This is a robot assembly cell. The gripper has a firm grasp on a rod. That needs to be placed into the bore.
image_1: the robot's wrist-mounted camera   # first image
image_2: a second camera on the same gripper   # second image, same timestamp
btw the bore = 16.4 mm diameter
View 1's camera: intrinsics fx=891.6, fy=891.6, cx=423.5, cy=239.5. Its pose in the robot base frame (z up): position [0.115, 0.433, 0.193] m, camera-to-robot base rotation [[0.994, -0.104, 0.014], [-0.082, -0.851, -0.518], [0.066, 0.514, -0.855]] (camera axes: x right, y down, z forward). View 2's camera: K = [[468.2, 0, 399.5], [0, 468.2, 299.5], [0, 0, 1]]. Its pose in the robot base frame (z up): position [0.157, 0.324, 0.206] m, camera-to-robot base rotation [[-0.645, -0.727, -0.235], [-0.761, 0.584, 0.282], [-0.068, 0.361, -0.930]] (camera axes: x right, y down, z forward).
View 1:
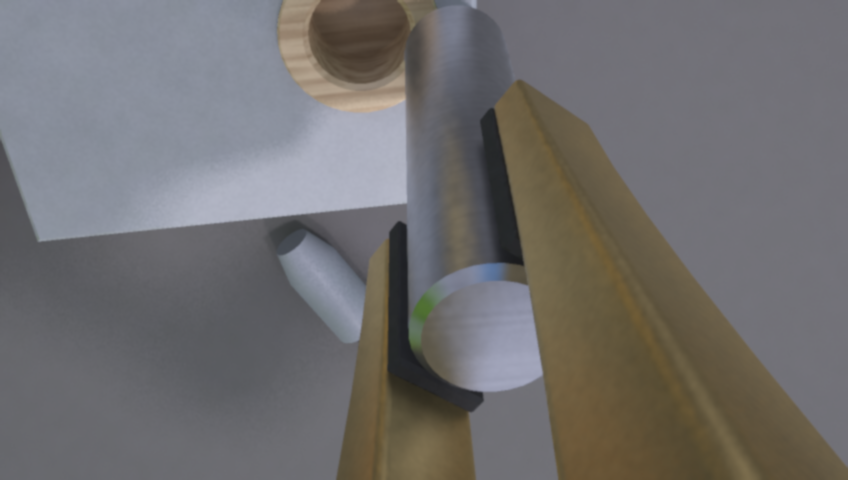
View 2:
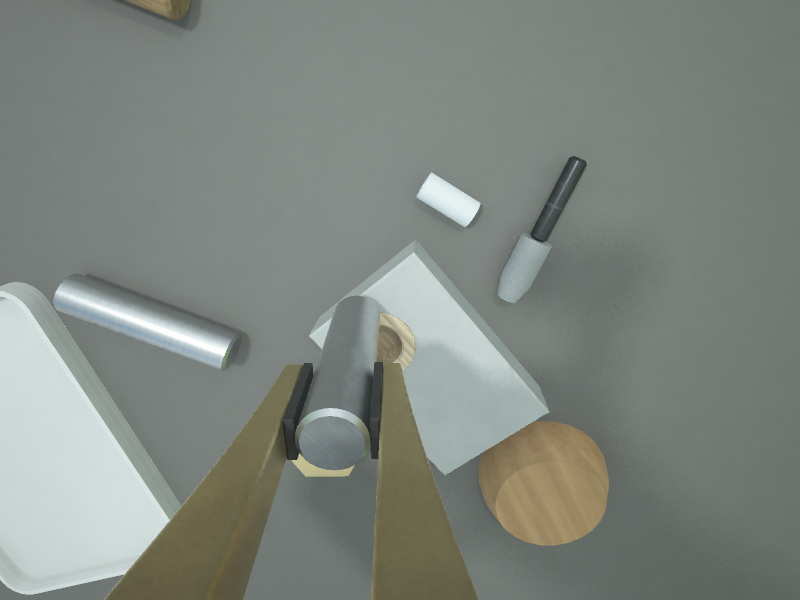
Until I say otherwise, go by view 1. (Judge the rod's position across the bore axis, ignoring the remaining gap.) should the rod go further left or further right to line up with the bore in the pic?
further left
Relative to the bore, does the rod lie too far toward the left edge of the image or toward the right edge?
It lies too far toward the right edge.
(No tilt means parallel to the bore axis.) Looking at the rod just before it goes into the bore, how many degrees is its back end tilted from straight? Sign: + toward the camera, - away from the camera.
-3°
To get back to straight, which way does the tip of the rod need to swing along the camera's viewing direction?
Away from the camera
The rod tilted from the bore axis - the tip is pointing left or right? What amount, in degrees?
3° right
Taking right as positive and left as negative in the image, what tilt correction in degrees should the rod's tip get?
-3°
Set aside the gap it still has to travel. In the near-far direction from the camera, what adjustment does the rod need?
Move it nearer the camera.
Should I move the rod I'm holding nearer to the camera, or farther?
I should move it nearer.
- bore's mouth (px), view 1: (359, 37)
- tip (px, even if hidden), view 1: (455, 52)
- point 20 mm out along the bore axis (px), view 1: (360, 82)
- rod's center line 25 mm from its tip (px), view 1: (465, 125)
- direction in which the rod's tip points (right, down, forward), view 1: [-0.02, -0.57, 0.82]
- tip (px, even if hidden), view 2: (357, 316)
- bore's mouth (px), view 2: (379, 346)
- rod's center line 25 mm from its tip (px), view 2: (350, 348)
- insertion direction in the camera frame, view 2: [0.07, -0.36, 0.93]
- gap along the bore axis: 3 mm
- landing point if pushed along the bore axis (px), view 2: (358, 312)
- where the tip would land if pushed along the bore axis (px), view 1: (453, 45)
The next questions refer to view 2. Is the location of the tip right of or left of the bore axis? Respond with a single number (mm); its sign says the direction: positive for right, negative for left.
-11
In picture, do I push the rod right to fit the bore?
Yes
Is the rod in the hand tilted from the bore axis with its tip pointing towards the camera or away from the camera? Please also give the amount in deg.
1° away
